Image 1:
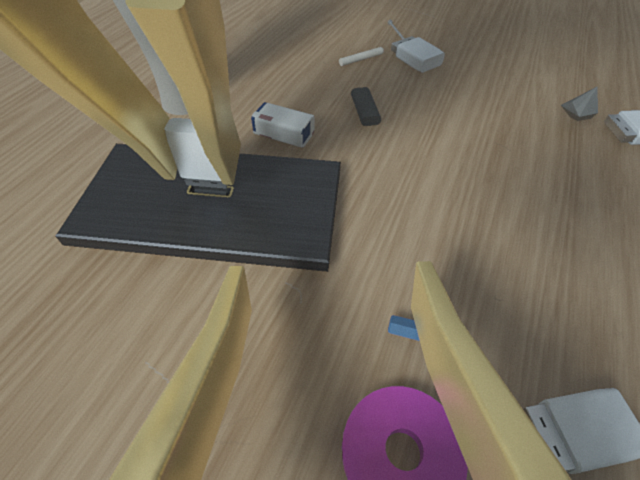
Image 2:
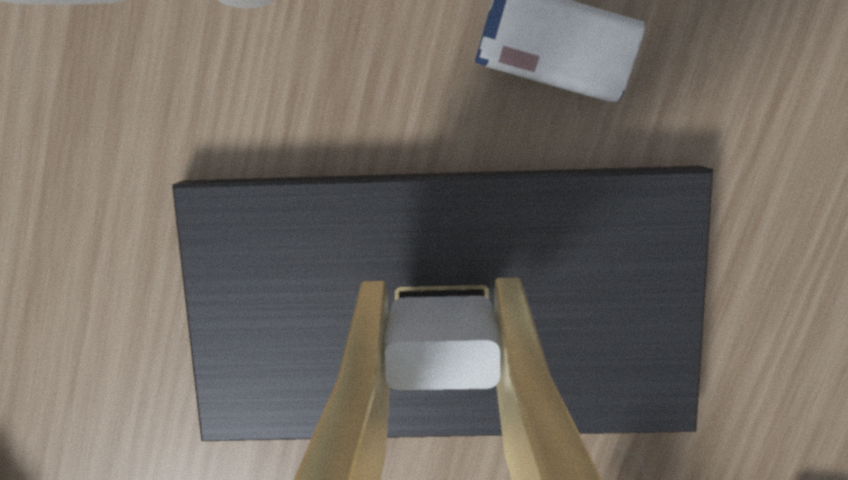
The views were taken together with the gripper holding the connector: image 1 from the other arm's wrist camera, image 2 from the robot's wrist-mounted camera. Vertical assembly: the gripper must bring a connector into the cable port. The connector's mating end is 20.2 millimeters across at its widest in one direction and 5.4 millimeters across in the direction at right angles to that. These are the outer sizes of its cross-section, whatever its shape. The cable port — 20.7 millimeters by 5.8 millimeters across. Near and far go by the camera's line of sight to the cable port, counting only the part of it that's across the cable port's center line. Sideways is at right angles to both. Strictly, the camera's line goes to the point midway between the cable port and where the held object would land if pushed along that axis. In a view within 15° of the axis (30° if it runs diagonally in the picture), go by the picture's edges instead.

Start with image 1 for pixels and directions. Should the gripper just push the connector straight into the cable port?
Yes. It's lined up and straight, so slide it straight in.
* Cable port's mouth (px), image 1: x=210, y=190
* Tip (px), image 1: x=208, y=183
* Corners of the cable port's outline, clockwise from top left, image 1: x=191, y=184, x=231, y=187, x=229, y=196, x=188, y=192
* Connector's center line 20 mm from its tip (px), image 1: x=198, y=151
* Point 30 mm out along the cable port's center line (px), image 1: x=196, y=141
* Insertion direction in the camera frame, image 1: [-0.01, 0.61, 0.79]
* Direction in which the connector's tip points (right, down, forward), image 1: [-0.01, 0.61, 0.79]
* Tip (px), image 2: x=441, y=307
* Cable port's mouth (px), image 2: x=441, y=301
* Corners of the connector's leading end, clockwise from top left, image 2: x=397, y=297, x=484, y=295, x=484, y=317, x=398, y=319
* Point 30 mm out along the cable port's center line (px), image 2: x=443, y=348
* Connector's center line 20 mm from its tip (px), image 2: x=442, y=338
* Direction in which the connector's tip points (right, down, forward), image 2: [0.02, -0.22, 0.98]
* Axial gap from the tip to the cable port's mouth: 4.7 mm
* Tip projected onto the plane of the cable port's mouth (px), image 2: x=441, y=301
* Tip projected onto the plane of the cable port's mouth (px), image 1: x=210, y=190
